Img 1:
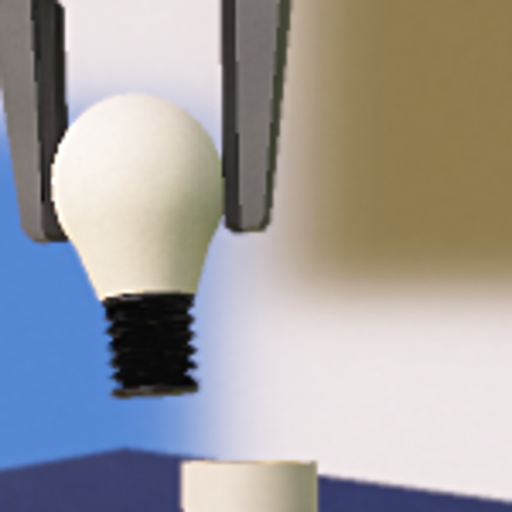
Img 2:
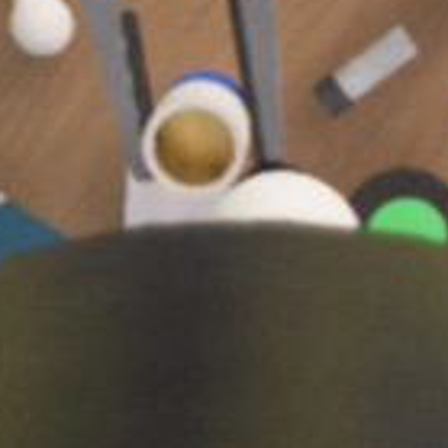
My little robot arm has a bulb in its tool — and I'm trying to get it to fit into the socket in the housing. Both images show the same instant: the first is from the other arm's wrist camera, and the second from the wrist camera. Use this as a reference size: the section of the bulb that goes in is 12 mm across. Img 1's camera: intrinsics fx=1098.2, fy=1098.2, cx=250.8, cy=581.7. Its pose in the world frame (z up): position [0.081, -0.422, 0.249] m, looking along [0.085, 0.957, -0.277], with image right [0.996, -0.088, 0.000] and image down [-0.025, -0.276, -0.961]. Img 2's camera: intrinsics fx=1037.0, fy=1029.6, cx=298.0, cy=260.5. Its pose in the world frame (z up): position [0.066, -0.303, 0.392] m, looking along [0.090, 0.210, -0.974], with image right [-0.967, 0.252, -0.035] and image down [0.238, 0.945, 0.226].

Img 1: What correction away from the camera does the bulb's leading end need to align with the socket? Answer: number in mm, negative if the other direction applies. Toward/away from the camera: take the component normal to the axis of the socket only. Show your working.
Img 1: leading end at (155, 395), socket at (249, 461)
Img 2: leading end at (274, 195), socket at (194, 148)
Let g be the gap along the axis, d the offset away from img 1's camera, and s the offset to the right in img 1
s ≈ -11.6 mm
In img 1 it looks 8.6 mm out along the axis: 1.0 g + 0.02 d = 8.6
In img 2 it looks 2.7 mm out along the axis: 0.28 g + 0.81 d + 0.52 s = 2.7
Solving: g = 8.4 mm, d = 7.9 mm
=> -7.9
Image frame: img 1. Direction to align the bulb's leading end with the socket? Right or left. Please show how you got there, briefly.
Leading end at (155, 395), socket at (249, 461)
Gap along the axis ≈ 8.4 mm
Pushed straight in, it lands at (157, 461)
Its miss has a component of 92.8 px left
Scale that way ≈ 8.01 px/mm
Offset = 92.8 / 8.01 = 11.6 mm
=> right
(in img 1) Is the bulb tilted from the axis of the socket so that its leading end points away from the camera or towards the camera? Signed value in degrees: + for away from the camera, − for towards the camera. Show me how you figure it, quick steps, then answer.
If it were straight, the bulb would be seen about 92° from end-on
It's seen about 93° from end-on
Its back end leans 93 - 92 = 1° away from the camera, so its leading end points towards the camera
=> -1
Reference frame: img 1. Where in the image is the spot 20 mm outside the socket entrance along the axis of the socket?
(248, 292)
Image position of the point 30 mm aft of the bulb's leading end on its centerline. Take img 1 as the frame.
(136, 150)
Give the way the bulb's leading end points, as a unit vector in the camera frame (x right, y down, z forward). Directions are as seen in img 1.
[0.07, 0.99, 0.12]
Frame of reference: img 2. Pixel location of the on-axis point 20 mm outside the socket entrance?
(181, 184)
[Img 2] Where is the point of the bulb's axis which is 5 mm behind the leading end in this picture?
(275, 205)
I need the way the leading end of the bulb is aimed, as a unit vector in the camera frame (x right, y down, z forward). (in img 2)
[-0.06, -0.37, 0.93]
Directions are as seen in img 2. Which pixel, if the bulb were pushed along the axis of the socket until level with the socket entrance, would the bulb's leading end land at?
(275, 179)
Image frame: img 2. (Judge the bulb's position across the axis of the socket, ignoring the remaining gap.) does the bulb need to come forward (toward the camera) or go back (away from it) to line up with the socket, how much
forward, 2.5 mm
